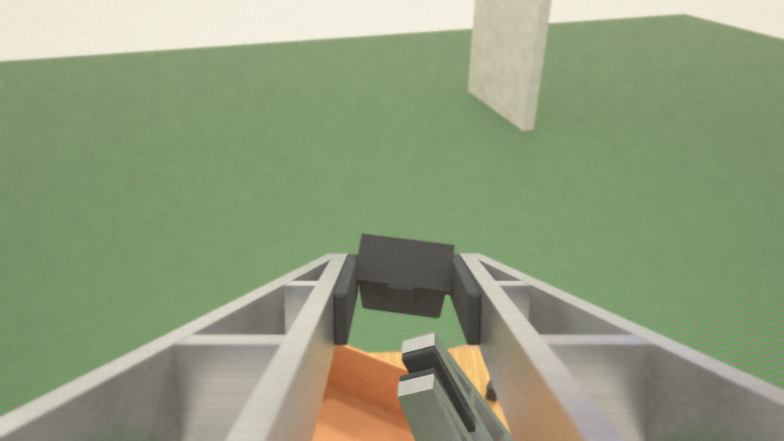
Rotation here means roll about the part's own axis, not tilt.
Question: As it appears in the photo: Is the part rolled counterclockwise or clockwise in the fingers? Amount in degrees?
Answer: 8° clockwise
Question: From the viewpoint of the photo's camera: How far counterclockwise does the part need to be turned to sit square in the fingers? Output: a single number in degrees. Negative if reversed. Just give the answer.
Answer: 8
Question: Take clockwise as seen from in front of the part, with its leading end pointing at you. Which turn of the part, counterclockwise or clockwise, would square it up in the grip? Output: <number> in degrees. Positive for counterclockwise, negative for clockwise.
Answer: -8
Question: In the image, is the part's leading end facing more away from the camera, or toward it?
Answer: away
